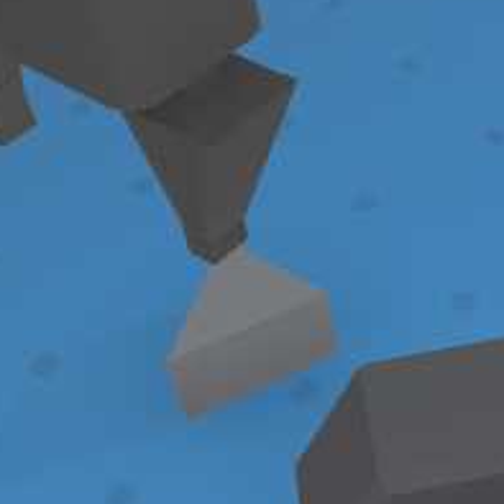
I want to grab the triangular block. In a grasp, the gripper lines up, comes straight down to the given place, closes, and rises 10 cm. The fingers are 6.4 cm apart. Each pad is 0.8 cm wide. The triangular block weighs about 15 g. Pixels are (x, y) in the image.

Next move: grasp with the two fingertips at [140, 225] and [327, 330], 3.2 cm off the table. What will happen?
A finger catches its edge, and pushes it aside.
